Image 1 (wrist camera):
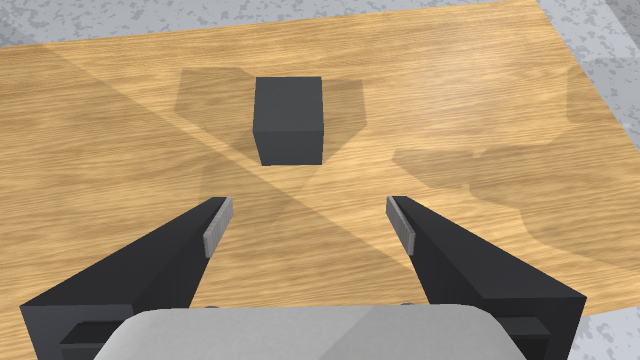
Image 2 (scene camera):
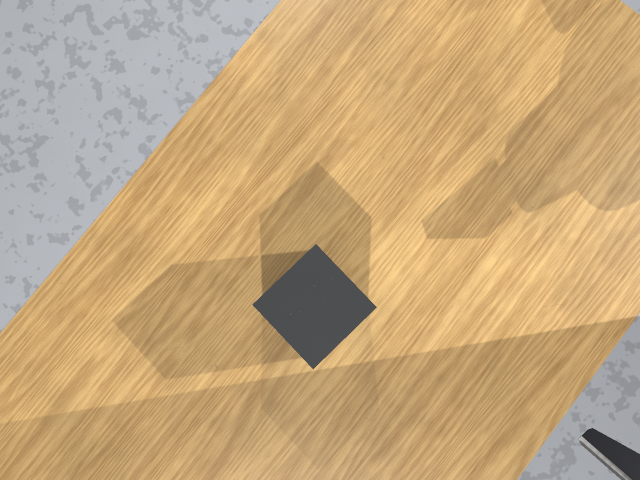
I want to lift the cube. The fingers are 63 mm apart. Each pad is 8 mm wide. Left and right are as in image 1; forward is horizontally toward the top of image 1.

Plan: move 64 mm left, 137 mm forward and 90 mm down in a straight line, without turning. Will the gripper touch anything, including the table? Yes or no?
Yes
